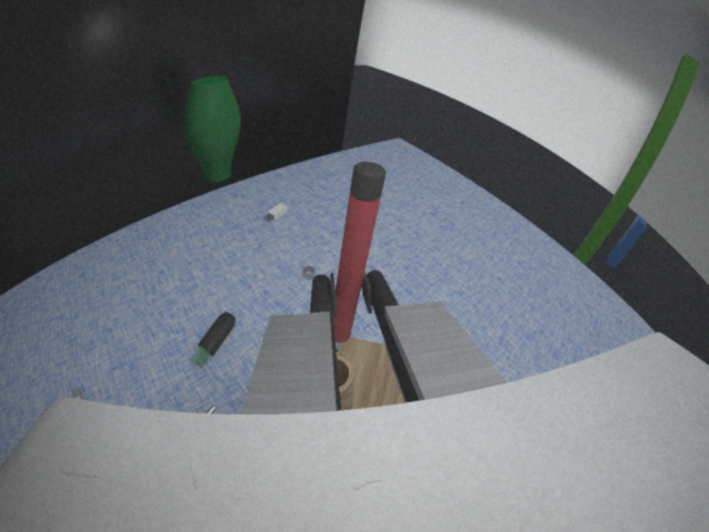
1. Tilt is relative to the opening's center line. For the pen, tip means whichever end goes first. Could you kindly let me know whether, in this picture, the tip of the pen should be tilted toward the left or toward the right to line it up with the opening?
The tip should be tilted toward the right.

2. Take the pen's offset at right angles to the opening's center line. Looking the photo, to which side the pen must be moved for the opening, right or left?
Left

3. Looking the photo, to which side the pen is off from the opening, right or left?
Right

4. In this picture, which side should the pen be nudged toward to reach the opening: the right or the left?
It should be nudged toward the left.

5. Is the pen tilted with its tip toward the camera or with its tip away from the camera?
It's tilted 3° with its tip toward the camera.

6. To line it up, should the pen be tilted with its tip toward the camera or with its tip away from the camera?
Tilt it 3° with its tip away from the camera.

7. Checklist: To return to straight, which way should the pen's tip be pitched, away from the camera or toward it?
The tip should be pitched 3° away from the camera.

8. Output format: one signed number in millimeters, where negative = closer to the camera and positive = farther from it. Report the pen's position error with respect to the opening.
10.4

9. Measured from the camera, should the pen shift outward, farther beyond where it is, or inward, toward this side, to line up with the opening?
Inward

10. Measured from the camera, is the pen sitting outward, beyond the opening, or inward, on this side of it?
Outward
